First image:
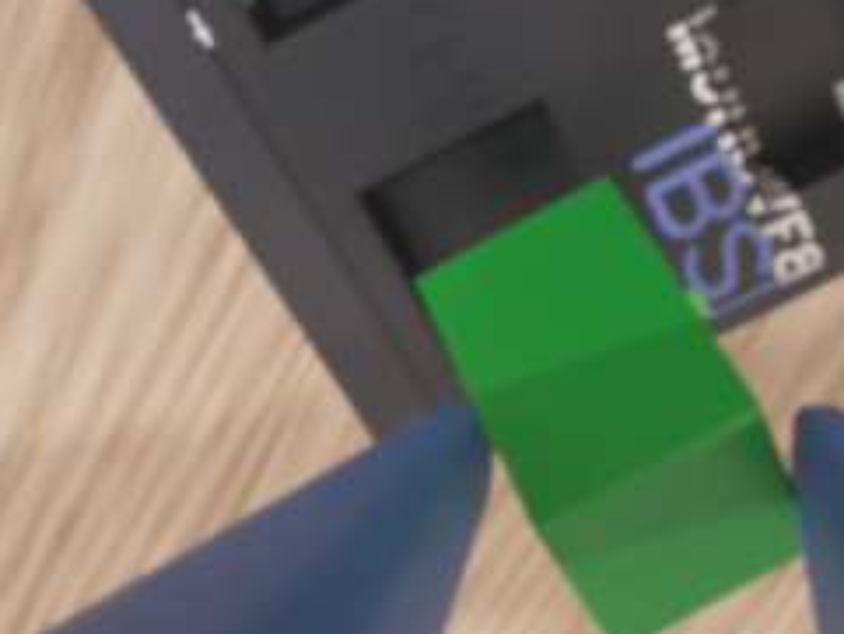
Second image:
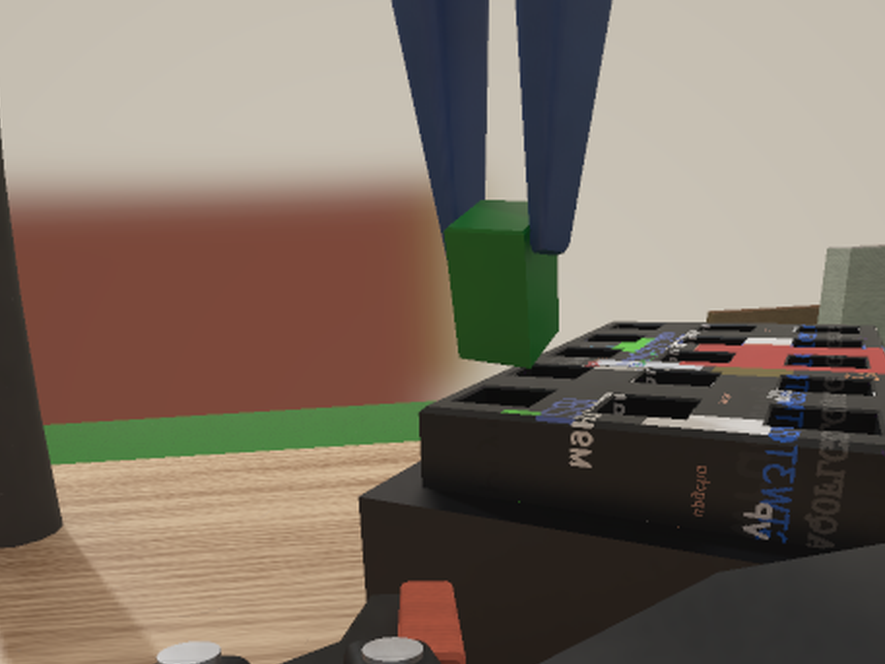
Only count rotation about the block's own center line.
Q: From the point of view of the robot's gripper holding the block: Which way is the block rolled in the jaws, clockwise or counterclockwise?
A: counterclockwise
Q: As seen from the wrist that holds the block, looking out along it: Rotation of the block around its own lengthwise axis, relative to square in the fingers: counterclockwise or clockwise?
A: counterclockwise
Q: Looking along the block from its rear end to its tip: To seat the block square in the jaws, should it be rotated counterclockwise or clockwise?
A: clockwise
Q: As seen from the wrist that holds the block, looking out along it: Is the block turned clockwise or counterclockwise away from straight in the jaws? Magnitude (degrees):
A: 18° counterclockwise
